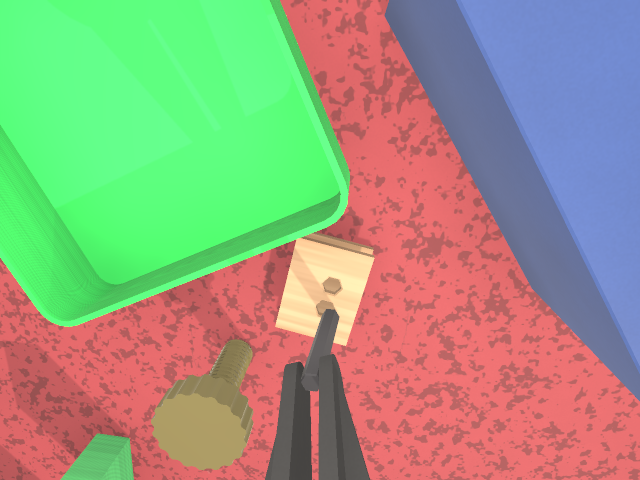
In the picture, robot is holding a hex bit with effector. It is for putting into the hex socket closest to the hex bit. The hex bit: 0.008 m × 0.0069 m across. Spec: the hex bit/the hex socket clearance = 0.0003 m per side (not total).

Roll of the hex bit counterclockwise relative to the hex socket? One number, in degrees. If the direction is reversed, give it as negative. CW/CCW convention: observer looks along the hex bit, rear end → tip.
15
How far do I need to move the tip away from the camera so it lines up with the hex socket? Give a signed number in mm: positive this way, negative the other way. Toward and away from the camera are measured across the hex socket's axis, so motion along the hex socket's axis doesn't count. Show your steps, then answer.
Tip at (330, 315), hex socket at (325, 309)
Gap along the axis ≈ 1.0 mm
Pushed straight in, it lands at (331, 314)
Its miss has a component of 3.8 px farther from the camera
Scale that way ≈ 1.96 px/mm
Offset = 3.8 / 1.96 = 1.9 mm
Answer: -1.9
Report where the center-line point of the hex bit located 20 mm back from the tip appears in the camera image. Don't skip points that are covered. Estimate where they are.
(323, 340)
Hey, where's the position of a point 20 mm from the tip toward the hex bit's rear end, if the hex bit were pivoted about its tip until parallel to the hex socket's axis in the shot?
(327, 341)
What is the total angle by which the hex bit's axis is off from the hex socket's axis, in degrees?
5
